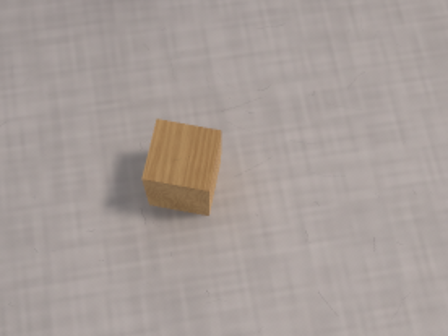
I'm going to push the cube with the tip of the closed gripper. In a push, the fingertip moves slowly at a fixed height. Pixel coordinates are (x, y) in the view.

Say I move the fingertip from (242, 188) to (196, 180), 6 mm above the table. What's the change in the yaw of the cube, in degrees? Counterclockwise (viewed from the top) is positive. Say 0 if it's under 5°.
0
